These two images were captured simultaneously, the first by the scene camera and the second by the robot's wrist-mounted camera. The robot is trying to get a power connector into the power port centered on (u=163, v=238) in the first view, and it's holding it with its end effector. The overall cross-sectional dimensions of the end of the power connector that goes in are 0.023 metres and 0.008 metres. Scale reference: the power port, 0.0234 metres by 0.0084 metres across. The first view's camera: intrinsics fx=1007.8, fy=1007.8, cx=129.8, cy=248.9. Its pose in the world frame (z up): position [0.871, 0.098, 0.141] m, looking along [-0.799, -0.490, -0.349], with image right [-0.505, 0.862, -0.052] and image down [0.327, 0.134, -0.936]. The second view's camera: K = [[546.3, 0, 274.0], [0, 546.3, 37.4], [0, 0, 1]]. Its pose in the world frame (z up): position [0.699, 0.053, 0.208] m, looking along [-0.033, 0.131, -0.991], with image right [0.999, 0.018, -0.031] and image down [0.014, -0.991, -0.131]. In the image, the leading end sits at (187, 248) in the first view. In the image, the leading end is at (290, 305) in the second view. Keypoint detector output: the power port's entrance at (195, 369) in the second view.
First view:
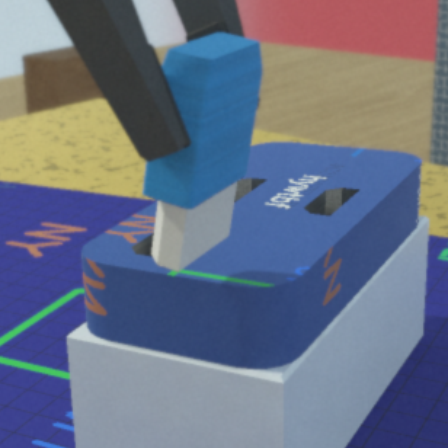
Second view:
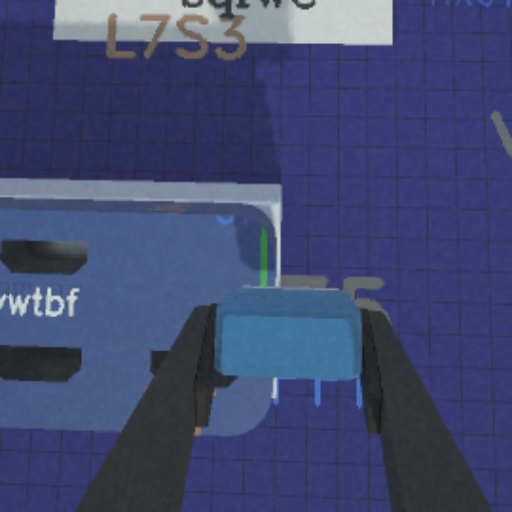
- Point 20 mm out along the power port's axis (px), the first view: (159, 156)
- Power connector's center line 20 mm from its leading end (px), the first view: (200, 156)
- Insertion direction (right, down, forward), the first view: [0.05, 0.94, 0.35]
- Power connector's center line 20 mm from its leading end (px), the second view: (289, 321)
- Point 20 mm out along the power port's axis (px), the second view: (179, 412)
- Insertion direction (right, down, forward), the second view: [0.03, 0.13, 0.99]
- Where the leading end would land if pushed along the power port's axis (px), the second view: (290, 293)
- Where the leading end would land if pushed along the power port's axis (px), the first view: (188, 286)

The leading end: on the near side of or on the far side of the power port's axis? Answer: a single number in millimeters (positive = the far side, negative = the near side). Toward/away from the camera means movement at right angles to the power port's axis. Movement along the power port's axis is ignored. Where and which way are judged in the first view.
-30

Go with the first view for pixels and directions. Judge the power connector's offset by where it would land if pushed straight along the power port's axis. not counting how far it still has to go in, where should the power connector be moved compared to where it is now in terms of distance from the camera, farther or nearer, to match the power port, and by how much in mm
farther, 30 mm

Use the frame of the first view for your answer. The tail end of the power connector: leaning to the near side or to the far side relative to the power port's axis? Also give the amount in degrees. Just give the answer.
4 degrees to the near side

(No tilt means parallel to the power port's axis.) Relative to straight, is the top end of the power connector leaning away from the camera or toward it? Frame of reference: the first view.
It leans 4 degrees toward the camera.

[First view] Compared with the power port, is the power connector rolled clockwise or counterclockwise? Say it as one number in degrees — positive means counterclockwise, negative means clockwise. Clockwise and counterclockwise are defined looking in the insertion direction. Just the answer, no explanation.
0
